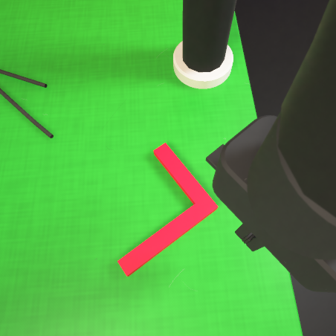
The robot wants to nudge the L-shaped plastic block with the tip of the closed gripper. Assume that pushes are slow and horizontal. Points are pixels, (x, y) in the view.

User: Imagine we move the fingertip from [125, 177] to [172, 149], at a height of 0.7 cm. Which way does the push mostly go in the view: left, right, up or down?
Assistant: right

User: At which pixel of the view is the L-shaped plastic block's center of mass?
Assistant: [173, 208]

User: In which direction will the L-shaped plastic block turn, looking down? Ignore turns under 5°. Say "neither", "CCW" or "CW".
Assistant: CW
